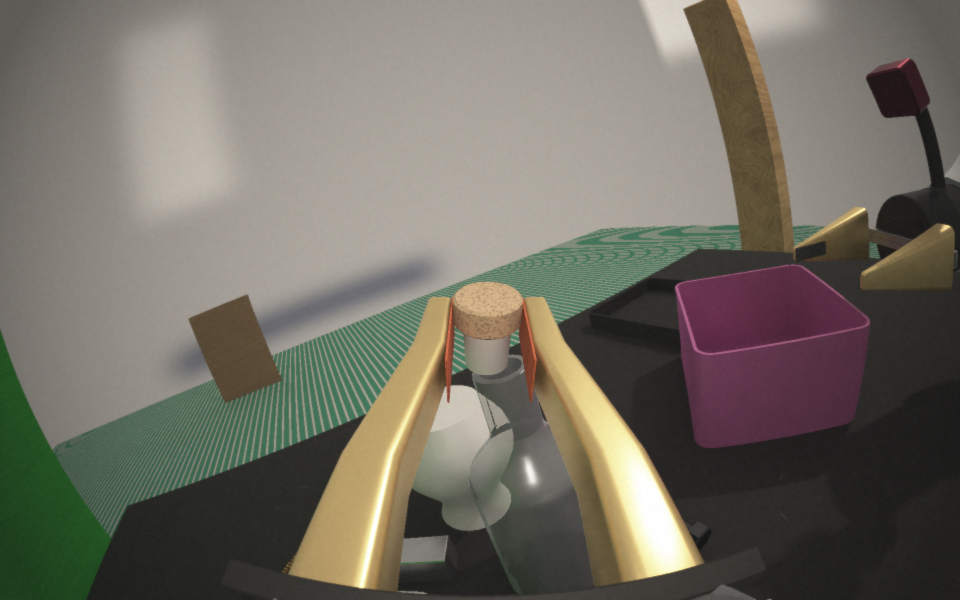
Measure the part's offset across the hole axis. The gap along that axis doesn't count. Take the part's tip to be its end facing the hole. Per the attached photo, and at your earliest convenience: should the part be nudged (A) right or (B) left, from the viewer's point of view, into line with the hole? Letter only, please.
A
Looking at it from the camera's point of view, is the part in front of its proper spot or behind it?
front
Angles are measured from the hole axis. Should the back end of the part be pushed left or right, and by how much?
Left, 14.0°
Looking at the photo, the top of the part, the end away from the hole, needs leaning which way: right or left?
left
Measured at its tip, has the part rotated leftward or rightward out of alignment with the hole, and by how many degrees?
Leftward, 14.0°
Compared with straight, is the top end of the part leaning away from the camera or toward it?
Toward
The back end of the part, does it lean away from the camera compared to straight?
No
